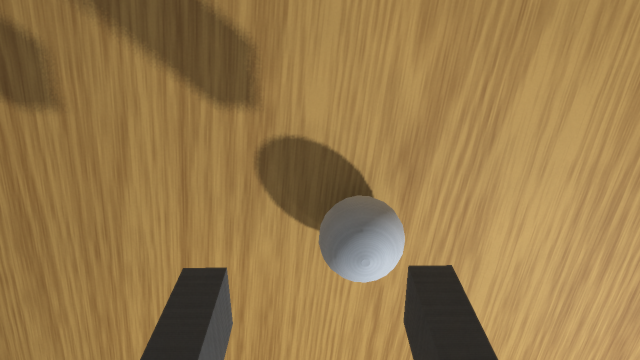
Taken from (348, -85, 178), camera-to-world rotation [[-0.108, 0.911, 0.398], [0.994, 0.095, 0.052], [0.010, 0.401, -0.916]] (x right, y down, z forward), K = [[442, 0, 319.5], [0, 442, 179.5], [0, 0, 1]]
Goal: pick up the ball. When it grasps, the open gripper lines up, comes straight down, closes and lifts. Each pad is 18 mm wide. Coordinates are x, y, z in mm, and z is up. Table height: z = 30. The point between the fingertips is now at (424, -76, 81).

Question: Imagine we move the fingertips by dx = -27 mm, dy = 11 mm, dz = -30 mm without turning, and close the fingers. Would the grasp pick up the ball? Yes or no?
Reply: No

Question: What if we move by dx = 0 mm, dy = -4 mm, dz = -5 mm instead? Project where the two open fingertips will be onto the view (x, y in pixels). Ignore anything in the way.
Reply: (218, 280) and (386, 278)

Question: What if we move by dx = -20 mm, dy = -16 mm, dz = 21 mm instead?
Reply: (138, 277) and (366, 274)

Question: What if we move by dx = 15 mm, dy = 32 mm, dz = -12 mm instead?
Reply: (338, 316) and (489, 314)

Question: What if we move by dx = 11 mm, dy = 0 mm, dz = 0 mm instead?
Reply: (229, 325) and (398, 323)

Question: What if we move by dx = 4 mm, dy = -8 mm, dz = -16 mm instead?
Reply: (214, 268) and (368, 266)
